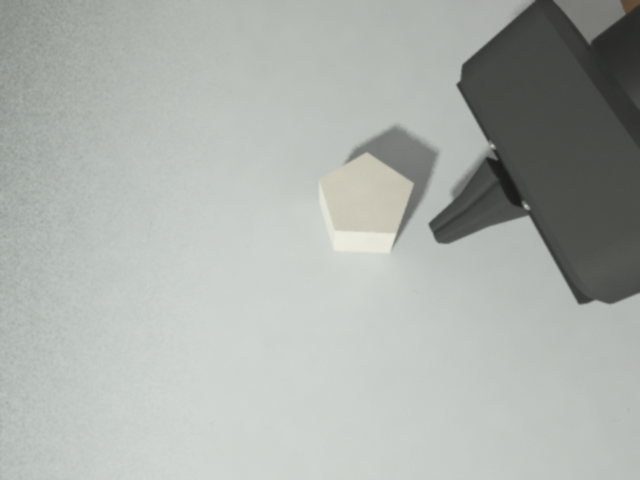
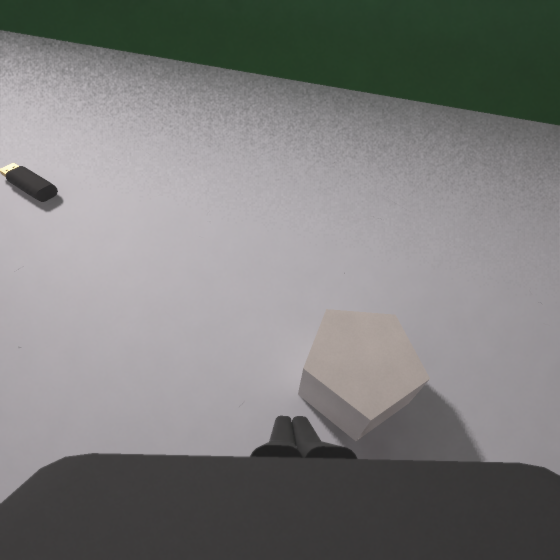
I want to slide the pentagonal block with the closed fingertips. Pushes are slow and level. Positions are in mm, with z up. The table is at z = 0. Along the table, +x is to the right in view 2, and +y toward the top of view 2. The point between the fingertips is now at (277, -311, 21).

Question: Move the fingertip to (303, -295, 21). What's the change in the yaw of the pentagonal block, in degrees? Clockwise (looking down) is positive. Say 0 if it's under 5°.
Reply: -13
